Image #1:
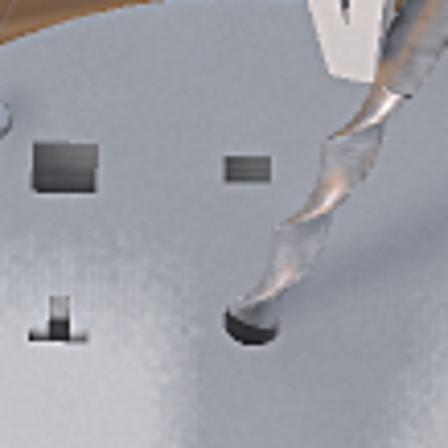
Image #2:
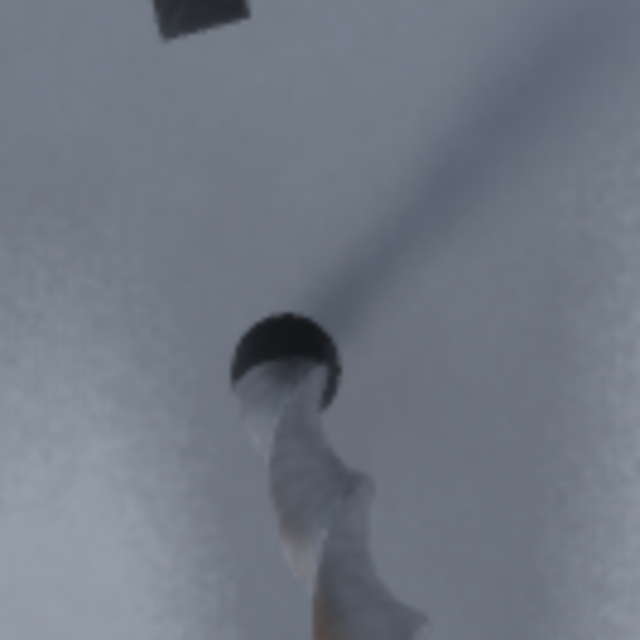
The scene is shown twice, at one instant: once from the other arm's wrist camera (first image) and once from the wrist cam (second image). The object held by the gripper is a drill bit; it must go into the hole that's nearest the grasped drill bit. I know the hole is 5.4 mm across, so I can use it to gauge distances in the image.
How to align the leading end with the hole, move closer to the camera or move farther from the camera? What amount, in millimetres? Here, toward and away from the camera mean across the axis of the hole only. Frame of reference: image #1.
0.0 mm
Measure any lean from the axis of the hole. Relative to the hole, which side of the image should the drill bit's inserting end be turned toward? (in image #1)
Right
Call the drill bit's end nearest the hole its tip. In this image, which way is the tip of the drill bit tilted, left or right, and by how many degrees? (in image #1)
Left, 16 degrees
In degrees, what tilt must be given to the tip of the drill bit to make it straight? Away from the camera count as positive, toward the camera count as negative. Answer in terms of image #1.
+3°
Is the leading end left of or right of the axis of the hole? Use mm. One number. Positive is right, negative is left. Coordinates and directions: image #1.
-0.1
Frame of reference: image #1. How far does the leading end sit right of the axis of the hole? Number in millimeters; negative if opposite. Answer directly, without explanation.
-0.1
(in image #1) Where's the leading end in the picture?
(251, 316)
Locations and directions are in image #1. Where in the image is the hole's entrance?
(252, 321)
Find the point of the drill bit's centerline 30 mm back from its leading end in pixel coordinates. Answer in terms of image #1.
(384, 91)
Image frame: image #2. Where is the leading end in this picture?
(281, 381)
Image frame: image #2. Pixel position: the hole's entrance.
(285, 371)
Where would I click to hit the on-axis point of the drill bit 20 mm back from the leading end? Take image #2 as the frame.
(359, 600)
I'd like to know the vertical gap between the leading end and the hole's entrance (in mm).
0.8 mm
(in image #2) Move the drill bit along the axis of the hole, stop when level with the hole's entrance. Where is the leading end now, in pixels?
(283, 372)
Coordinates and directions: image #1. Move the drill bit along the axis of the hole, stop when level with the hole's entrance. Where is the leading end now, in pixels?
(251, 322)
